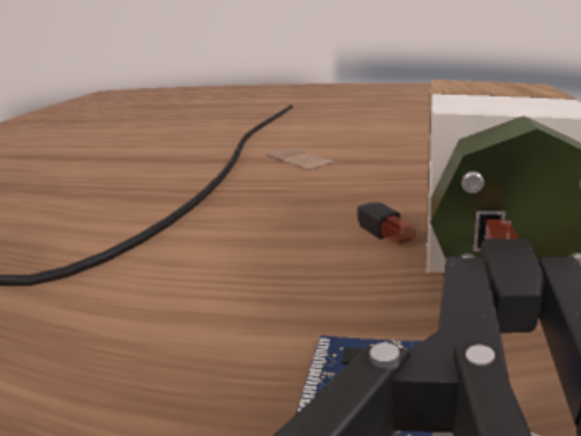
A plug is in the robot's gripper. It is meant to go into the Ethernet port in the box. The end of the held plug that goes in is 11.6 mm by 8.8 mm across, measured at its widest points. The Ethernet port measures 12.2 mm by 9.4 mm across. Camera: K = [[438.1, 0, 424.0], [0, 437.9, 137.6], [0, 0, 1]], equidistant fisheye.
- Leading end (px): (496, 237)
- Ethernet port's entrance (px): (489, 231)
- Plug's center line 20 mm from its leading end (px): (506, 271)
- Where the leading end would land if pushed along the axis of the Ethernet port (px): (493, 226)
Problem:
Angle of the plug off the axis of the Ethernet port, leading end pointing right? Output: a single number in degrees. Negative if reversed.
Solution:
0
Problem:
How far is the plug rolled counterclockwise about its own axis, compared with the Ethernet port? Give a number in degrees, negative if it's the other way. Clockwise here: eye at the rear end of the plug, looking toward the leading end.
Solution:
0
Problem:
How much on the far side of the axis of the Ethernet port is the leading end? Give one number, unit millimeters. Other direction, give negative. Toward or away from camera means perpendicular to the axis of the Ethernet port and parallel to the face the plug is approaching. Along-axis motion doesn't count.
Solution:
-1.4
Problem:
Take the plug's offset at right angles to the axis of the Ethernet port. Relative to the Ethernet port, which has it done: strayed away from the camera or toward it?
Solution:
toward
